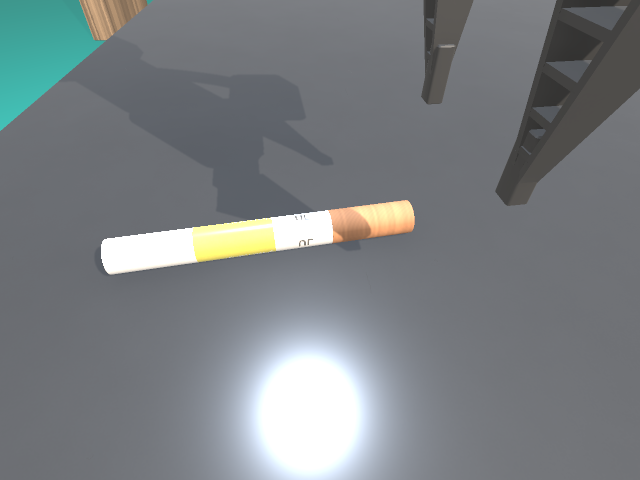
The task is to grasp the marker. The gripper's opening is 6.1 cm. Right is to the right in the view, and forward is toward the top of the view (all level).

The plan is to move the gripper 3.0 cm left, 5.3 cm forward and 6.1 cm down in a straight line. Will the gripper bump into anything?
Yes.
